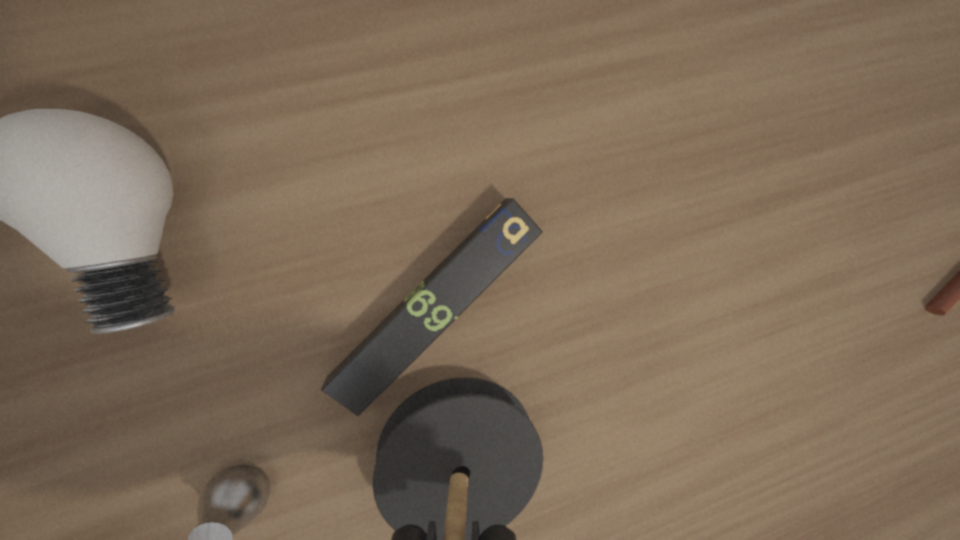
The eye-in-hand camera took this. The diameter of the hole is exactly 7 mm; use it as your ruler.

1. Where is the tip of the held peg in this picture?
(459, 479)
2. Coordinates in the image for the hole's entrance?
(460, 474)
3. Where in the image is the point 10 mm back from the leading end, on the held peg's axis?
(456, 507)
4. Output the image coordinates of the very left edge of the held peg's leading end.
(450, 480)
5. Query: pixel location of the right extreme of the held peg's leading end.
(468, 478)
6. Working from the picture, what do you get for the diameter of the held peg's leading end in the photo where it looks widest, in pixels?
18
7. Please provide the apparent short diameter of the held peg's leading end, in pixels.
13
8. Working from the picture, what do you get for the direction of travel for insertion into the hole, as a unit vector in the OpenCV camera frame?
[-0.21, -0.19, 0.96]
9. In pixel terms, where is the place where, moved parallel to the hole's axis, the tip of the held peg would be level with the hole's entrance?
(458, 477)
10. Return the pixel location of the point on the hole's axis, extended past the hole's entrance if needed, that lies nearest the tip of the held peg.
(461, 476)
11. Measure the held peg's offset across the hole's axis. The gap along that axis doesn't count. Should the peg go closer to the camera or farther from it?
Closer
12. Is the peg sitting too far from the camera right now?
Yes
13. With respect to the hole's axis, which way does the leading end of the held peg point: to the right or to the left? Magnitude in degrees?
13° right
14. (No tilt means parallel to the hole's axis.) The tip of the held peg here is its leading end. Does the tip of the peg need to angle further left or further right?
Further left
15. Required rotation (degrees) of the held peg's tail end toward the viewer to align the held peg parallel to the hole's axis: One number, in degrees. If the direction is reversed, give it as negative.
+8
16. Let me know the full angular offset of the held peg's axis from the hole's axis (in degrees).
15
